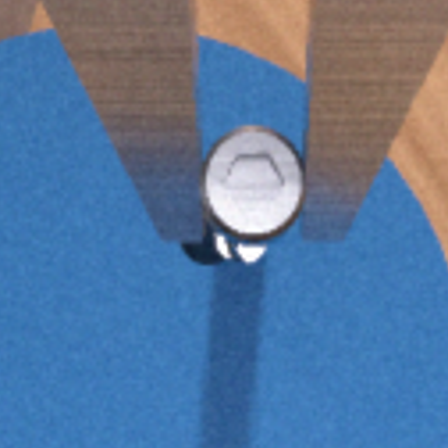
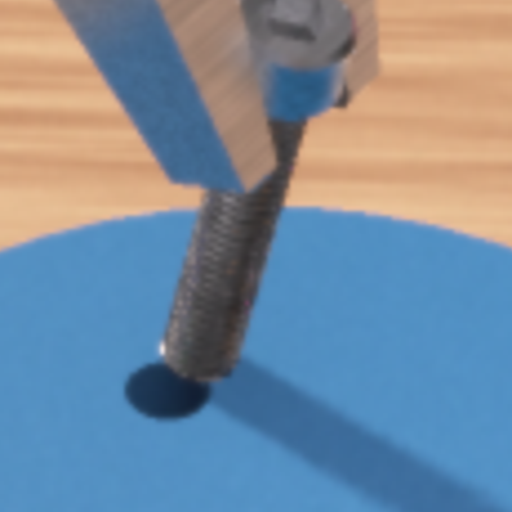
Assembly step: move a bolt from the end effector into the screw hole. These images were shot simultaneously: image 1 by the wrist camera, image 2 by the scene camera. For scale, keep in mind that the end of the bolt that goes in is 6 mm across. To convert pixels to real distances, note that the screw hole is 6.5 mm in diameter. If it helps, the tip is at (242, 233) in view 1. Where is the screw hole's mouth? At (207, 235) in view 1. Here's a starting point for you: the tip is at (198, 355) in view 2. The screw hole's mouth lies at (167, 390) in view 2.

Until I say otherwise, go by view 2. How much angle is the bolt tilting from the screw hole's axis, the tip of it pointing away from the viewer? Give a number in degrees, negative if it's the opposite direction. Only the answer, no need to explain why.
5.2
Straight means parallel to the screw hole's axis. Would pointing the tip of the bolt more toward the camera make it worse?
No
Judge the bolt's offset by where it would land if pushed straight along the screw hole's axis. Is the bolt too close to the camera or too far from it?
Too far
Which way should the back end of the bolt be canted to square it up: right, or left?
It should be canted left.
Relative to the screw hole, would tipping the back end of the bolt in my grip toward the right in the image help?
No
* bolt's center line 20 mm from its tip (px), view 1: (248, 208)
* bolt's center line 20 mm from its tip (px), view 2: (251, 169)
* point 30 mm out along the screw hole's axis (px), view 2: (169, 74)
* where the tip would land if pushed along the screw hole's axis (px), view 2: (198, 362)
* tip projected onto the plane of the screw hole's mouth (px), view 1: (242, 236)
